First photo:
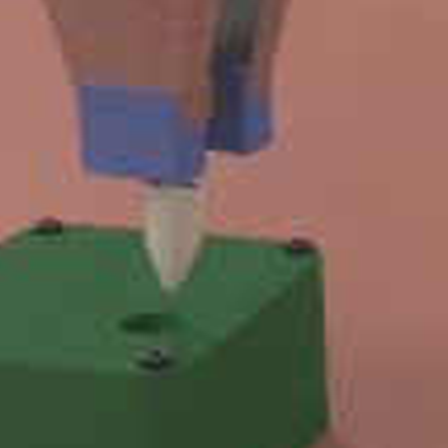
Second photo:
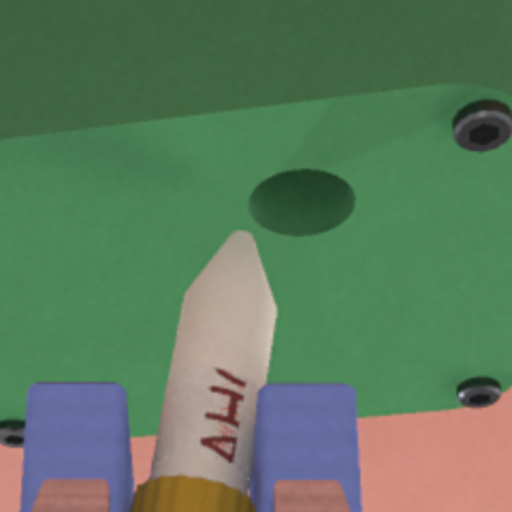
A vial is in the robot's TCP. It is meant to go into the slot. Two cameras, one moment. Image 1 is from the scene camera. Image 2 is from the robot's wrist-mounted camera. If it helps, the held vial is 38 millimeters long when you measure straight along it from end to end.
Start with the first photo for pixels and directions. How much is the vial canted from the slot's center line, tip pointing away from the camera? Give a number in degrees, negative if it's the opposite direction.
-7
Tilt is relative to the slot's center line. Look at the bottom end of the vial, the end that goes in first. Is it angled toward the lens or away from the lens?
toward
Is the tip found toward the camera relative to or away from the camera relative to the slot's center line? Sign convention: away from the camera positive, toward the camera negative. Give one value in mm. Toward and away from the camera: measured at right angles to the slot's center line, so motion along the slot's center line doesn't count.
5.0
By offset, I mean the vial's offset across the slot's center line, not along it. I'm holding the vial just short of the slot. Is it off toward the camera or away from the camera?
It's off away from the camera.
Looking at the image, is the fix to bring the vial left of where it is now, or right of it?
The fix is to bring it left.
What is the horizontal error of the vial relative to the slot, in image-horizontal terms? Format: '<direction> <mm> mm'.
right 3.7 mm
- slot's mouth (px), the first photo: (151, 323)
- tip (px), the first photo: (171, 289)
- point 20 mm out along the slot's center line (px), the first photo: (144, 211)
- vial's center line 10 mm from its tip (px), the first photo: (173, 232)
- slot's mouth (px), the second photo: (301, 203)
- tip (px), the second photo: (241, 237)
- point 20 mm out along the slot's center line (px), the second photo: (308, 372)
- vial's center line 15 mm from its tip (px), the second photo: (220, 363)
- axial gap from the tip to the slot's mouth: 4.3 mm
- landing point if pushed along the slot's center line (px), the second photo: (241, 203)
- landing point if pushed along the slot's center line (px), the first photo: (172, 312)
